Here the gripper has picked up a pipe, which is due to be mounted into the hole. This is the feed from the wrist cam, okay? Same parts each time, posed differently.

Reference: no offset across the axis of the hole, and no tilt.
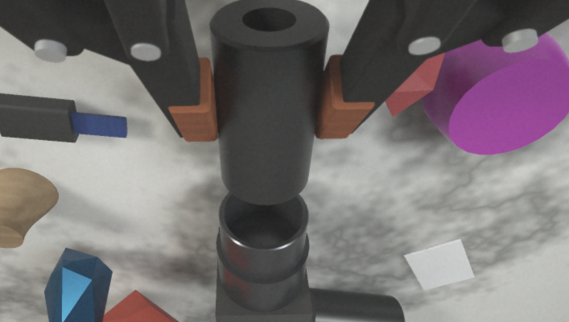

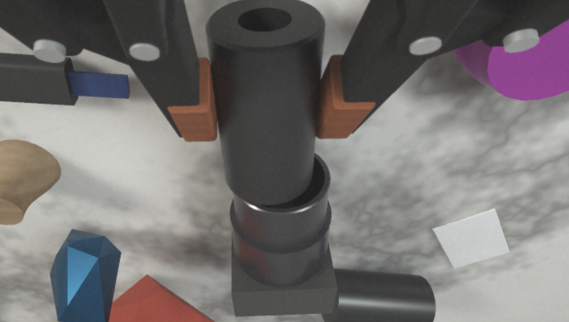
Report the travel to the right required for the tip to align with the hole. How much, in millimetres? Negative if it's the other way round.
4.0
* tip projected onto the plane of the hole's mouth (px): (268, 175)

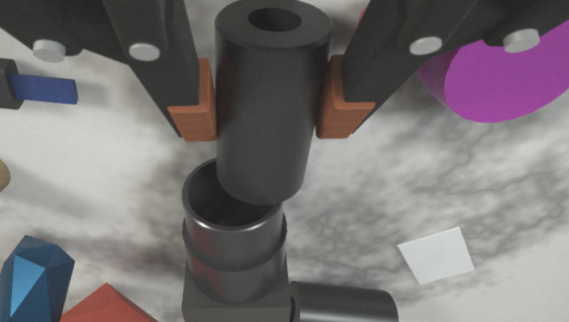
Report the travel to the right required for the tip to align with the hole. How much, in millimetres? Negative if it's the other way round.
-9.1
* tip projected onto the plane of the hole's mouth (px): (260, 174)

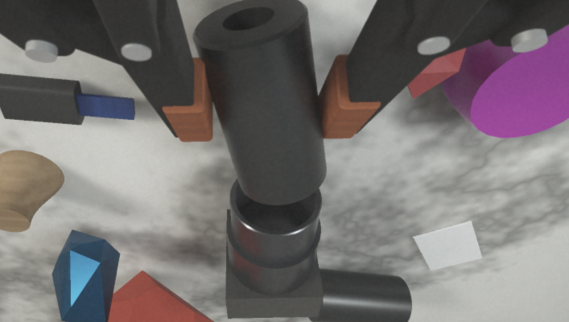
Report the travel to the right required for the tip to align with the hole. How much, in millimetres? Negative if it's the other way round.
-1.5
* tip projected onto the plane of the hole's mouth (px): (279, 200)

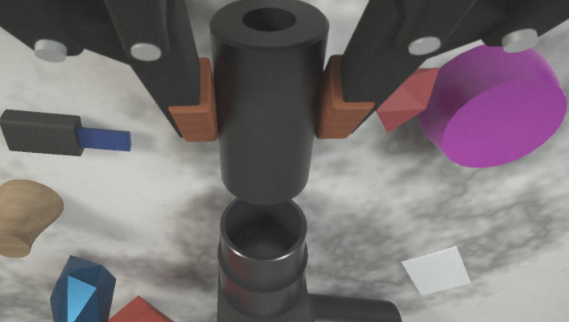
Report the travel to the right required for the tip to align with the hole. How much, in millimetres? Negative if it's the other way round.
0.0
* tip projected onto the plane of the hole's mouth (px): (263, 222)

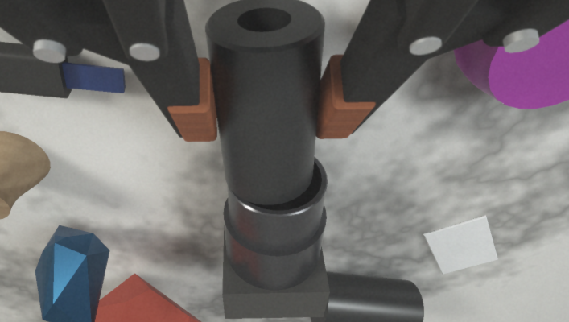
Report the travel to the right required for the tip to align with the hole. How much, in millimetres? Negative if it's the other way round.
2.8
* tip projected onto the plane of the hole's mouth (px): (268, 172)

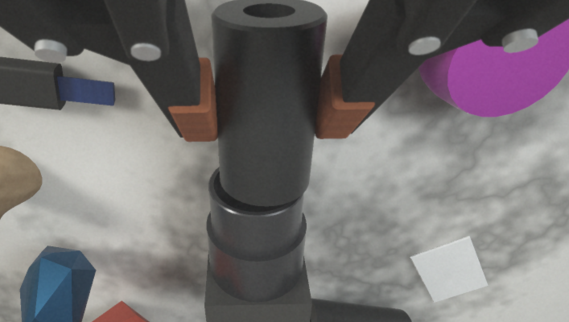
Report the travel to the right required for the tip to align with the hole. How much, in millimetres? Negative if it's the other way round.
-2.7
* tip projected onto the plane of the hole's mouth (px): (264, 191)

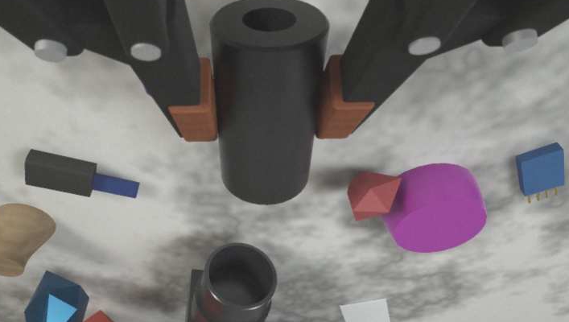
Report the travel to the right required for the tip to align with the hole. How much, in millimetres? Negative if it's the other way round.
4.5
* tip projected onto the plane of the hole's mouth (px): (230, 273)
